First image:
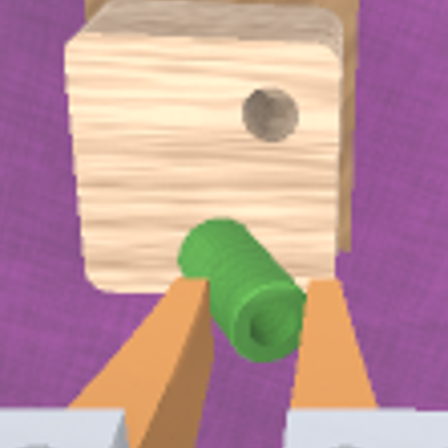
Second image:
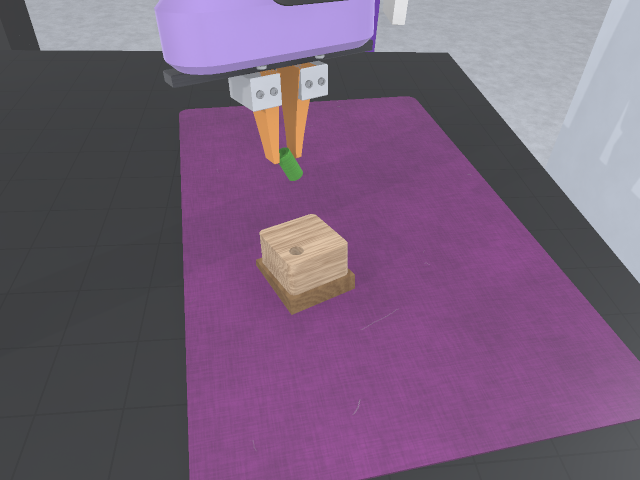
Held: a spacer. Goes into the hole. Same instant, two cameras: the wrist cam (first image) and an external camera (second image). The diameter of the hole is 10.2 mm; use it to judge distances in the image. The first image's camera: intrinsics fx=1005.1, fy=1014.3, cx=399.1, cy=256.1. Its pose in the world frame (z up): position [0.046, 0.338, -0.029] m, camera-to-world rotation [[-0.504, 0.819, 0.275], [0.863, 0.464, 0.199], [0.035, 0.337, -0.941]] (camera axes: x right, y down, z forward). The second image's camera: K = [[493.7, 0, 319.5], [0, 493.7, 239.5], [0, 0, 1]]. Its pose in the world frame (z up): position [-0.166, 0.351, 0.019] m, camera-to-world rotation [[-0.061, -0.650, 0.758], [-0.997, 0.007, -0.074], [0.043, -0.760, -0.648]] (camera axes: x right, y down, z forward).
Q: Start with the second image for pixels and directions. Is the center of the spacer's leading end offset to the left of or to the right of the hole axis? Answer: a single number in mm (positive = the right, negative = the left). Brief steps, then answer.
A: Leading end at [295, 175], hole at [296, 250]
Gap along the axis ≈ 57.7 mm
Pushed straight in, it lands at [299, 251]
Its miss has a component of 3.4 px to the right
Scale that way ≈ 1.46 px/mm
Offset = 3.4 / 1.46 = 2.3 mm
Answer: 2.3

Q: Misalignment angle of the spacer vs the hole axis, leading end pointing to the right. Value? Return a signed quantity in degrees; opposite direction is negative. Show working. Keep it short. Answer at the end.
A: Leading end at [295, 175]
10 mm back along its center line: [288, 163]
If it were straight, that would be at [294, 160]
The difference has a component of 6.4 px to the left
At about 1.66 px/mm, that's 6.4 / 1.66 = 3.9 mm
Its back end leans asin(3.9 / 10) = 23° that way, so its leading end points to the right
Answer: 23

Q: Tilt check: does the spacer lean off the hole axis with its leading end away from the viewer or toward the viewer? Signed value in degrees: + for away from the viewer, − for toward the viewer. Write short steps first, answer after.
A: Leading end at [295, 175]
10 mm back along its center line: [288, 163]
If it were straight, that would be at [294, 160]
The difference has a component of 1.6 px toward the viewer
At about 0.71 px/mm, that's 1.6 / 0.71 = 2.3 mm
Its back end leans asin(2.3 / 10) = 13° that way, so its leading end points away from the viewer
Answer: 13

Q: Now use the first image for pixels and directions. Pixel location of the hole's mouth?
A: [270, 114]

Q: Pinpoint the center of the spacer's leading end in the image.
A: [216, 254]

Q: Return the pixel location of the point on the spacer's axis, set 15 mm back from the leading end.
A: [259, 307]

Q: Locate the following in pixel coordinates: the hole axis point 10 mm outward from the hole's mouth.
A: [265, 134]

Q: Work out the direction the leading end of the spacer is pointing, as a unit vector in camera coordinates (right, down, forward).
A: [-0.47, -0.40, 0.78]

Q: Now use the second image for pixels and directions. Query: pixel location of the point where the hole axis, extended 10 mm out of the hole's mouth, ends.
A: [295, 238]

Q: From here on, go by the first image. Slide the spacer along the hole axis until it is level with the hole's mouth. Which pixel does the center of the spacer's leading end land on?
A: [260, 105]

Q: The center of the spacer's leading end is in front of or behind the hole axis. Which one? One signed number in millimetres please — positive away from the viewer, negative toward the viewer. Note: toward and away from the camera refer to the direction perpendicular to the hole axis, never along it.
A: -1.1

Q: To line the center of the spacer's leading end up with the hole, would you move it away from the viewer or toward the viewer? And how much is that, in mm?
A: away, 1.1 mm
